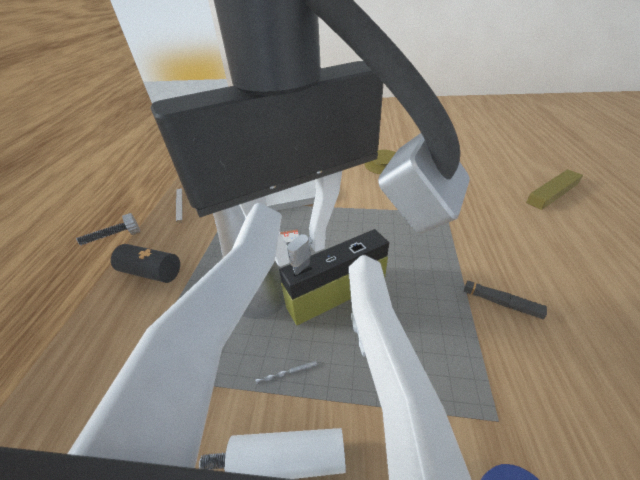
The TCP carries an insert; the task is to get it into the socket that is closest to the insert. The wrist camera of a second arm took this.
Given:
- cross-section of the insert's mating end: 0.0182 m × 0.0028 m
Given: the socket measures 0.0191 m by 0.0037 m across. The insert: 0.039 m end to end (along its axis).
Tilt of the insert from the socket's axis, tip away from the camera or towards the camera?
away
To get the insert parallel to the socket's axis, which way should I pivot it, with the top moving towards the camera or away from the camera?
away
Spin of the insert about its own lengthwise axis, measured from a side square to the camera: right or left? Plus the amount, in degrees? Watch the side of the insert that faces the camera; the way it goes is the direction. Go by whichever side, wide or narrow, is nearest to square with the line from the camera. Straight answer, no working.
right, 35°
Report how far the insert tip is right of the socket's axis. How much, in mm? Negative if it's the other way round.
0.0
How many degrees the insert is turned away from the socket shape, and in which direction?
16° counterclockwise
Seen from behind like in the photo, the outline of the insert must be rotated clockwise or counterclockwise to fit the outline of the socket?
clockwise
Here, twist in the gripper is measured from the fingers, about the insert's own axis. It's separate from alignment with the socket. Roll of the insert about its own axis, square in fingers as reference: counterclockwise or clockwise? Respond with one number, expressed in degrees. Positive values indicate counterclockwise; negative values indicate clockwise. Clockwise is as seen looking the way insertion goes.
+16
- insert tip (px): [302, 268]
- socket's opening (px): [302, 271]
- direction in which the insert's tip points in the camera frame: [0.04, 0.58, 0.81]
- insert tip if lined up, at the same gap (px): [302, 268]
